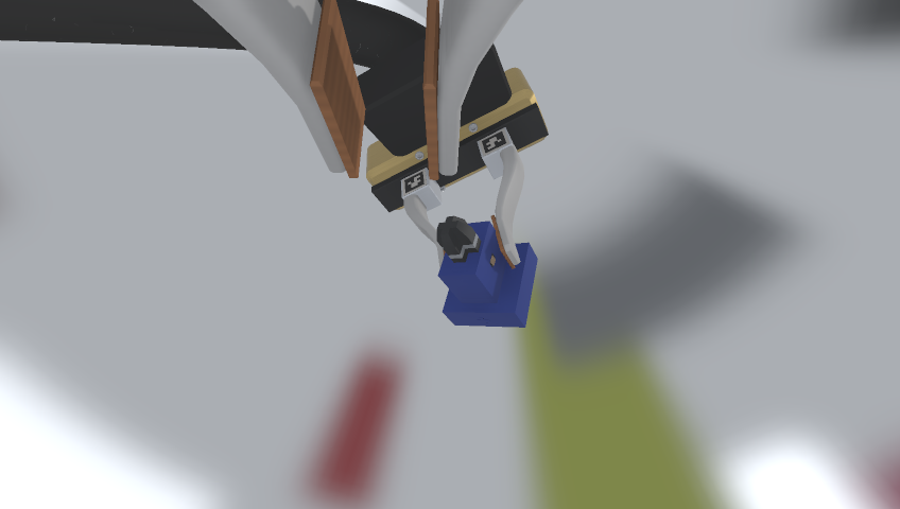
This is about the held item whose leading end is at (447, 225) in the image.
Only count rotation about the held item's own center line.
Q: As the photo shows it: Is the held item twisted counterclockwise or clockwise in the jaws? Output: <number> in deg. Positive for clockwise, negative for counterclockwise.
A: 24

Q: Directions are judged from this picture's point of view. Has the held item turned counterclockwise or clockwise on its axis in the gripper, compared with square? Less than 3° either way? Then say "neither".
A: Clockwise

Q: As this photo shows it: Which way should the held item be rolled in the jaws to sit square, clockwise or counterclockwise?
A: Counterclockwise
